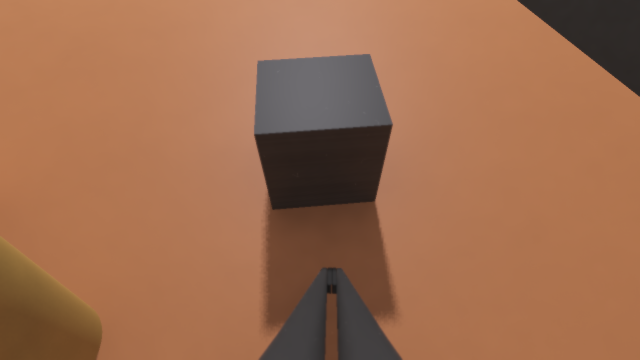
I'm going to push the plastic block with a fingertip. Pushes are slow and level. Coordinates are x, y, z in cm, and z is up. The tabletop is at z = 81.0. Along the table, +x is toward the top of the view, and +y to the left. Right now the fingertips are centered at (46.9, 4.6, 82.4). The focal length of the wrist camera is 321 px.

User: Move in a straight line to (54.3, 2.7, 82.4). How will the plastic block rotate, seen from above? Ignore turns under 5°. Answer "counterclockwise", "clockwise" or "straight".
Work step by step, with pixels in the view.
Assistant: The push goes from (331, 271) to (359, 152).
In the view, it goes mostly up.
The center of mass is at (319, 134). Projected to the push's height, it's at (319, 154).
The push's line passes right of the center of mass.
Pushing up, right of the center of mass, turns it counterclockwise.
Answer: counterclockwise
